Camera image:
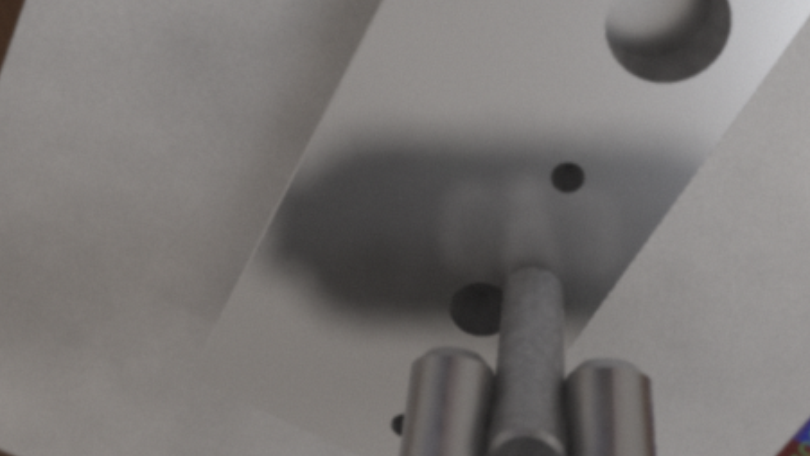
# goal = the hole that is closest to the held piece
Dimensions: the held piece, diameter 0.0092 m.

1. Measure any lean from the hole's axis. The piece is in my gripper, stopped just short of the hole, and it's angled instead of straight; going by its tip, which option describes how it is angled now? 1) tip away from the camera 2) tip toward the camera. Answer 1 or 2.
2
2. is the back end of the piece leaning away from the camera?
yes
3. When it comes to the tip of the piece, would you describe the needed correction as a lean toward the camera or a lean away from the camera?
Away
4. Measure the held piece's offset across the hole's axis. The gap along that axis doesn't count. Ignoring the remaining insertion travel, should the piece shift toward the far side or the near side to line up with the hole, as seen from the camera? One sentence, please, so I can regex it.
It should shift toward the far side.
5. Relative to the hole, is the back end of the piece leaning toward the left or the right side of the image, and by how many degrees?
Toward the left side, 2 degrees
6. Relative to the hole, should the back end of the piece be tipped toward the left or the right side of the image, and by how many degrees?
Toward the right side, 2 degrees
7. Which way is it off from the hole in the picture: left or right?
Right
